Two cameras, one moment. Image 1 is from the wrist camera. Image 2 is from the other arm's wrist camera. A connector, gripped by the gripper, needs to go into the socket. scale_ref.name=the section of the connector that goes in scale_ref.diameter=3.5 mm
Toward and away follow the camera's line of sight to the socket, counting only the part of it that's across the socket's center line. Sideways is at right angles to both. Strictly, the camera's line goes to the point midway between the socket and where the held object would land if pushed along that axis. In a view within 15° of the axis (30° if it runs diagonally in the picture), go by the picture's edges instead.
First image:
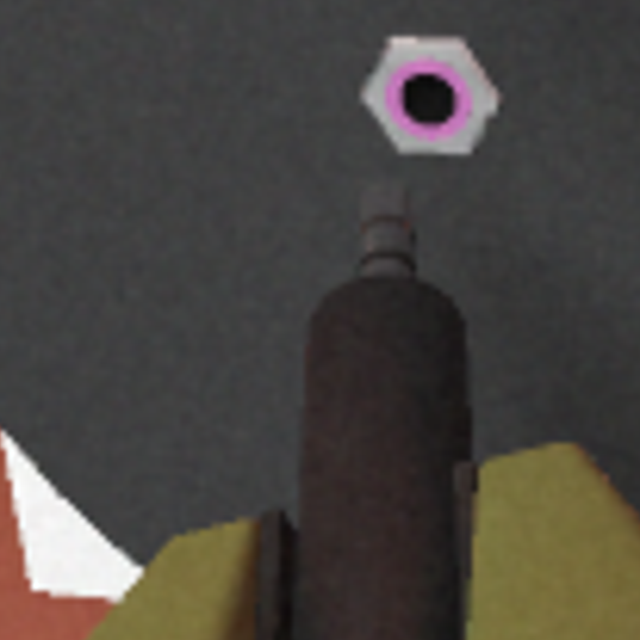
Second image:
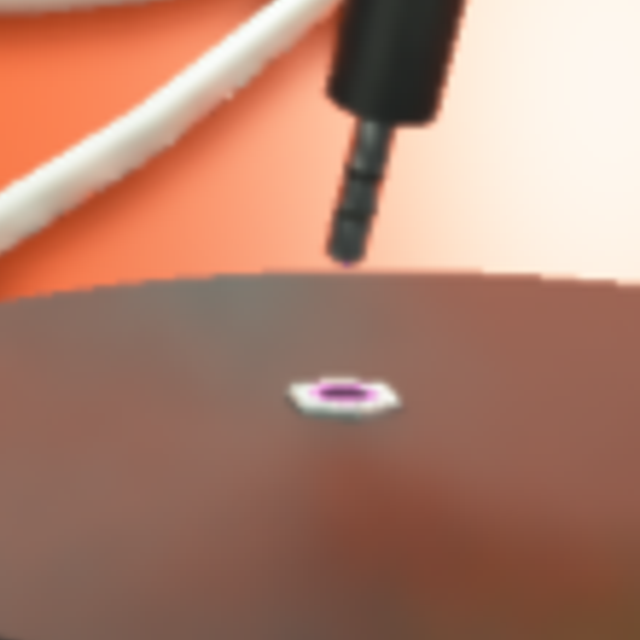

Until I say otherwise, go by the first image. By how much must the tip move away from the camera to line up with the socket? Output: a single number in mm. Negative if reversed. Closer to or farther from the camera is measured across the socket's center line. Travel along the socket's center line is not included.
-1.7
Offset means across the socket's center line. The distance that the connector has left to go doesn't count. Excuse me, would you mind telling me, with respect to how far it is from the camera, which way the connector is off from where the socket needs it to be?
Too far from the camera
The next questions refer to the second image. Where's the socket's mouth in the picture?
[344, 393]
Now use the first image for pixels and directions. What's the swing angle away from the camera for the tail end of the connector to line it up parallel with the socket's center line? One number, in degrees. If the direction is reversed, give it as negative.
-2
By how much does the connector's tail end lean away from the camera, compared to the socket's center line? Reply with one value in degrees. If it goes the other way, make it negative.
2
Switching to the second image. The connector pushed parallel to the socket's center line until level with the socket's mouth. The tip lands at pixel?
[337, 399]
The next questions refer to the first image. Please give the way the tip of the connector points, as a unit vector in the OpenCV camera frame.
[0.00, -0.59, 0.81]
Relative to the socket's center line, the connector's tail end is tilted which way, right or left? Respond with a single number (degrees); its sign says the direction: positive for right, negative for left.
17
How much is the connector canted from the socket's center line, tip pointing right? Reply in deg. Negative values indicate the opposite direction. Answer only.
-17
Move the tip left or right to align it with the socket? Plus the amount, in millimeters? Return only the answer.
left, 0.9 mm
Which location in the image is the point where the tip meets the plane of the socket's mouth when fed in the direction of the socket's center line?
[429, 124]
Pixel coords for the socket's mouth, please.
[428, 99]
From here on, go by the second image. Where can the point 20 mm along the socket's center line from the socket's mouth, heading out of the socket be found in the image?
[354, 157]
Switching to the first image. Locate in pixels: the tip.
[386, 198]
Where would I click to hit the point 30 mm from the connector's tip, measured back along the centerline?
[386, 532]
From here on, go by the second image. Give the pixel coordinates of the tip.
[343, 259]
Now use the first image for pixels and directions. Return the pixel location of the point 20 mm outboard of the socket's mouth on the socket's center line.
[351, 229]
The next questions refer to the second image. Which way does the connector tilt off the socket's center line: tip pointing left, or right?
left
